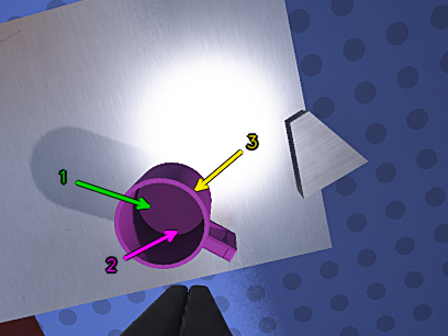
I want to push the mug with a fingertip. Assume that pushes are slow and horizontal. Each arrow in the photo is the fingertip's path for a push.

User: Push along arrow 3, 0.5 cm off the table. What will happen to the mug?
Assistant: It slides along with almost no turn.
